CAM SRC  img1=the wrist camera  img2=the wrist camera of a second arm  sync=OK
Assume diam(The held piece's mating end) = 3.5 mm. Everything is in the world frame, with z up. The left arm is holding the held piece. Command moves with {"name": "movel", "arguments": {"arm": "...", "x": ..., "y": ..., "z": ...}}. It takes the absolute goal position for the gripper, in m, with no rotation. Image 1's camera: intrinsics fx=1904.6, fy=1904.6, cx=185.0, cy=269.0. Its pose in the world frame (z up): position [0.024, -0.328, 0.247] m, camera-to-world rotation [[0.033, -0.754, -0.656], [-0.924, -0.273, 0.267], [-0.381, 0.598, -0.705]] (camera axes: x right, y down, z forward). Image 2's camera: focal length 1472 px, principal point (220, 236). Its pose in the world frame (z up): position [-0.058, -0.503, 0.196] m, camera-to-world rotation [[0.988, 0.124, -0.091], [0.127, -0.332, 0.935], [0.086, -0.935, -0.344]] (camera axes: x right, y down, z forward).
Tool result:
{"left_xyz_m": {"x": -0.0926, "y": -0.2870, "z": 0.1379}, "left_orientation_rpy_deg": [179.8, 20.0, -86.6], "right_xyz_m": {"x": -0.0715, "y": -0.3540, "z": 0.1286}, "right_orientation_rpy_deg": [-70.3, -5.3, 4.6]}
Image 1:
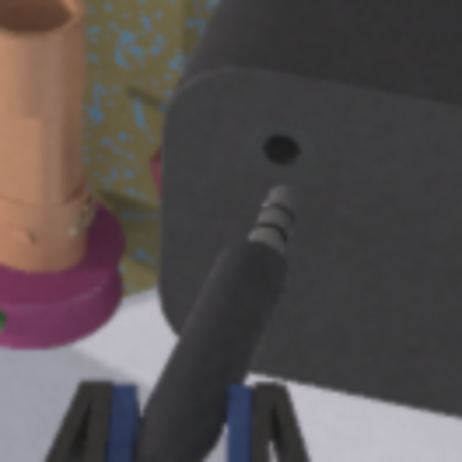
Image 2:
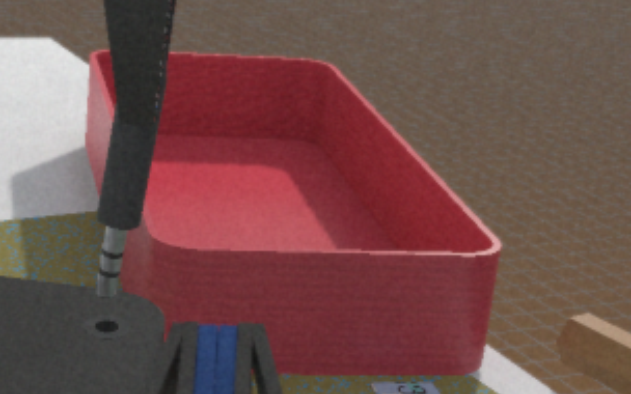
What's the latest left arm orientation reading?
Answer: [179.8, 20.0, -86.6]

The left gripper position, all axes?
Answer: {"x": -0.0926, "y": -0.2870, "z": 0.1379}

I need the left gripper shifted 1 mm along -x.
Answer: {"name": "movel", "arguments": {"arm": "left", "x": -0.0936, "y": -0.2870, "z": 0.1379}}

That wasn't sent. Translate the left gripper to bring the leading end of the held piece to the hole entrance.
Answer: {"name": "movel", "arguments": {"arm": "left", "x": -0.0926, "y": -0.2837, "z": 0.1307}}
